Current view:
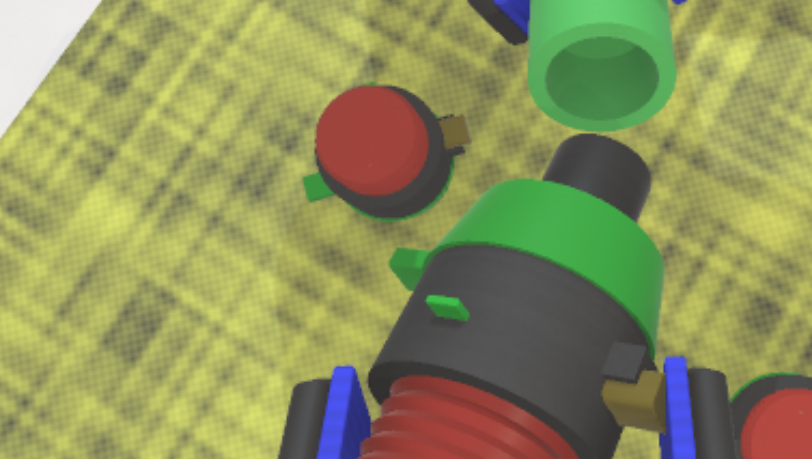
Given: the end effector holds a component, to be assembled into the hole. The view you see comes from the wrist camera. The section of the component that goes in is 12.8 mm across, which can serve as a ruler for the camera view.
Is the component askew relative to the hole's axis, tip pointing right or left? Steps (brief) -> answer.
Tip at (605, 166)
30 mm back along its center line: (510, 374)
If it were straight, that would be at (614, 378)
The difference has a component of 105.7 px left
At about 9.38 px/mm, that's 105.7 / 9.38 = 11.3 mm
Its tail end leans asin(11.3 / 30) = 22° that way, so its tip points right
Answer: right
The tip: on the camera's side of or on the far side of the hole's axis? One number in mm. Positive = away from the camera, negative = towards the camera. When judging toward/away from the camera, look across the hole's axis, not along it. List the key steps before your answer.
Tip at (605, 166), hole at (602, 80)
Gap along the axis ≈ 9.8 mm
Pushed straight in, it lands at (602, 111)
Its miss has a component of 30.7 px away from the camera
Scale that way ≈ 5.57 px/mm
Offset = 30.7 / 5.57 = 5.5 mm
Answer: 5.5
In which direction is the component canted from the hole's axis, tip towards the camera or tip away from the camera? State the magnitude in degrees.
towards, 5 degrees
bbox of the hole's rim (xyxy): [545, 36, 658, 120]
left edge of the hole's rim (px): (545, 82)
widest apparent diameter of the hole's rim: 113 px
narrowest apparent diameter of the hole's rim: 83 px
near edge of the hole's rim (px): (600, 36)
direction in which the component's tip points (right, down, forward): [0.35, -0.74, 0.57]
